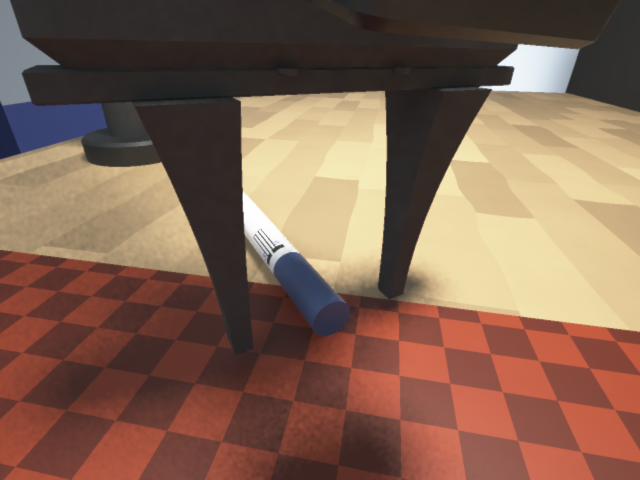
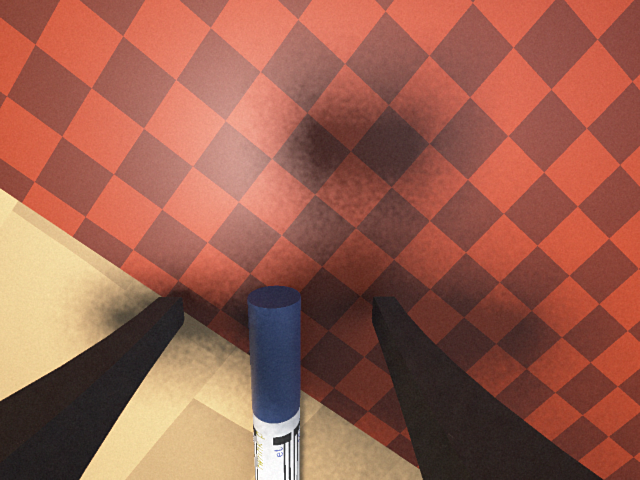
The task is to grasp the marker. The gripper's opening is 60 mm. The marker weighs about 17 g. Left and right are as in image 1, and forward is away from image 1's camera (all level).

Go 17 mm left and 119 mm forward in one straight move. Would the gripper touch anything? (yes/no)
yes
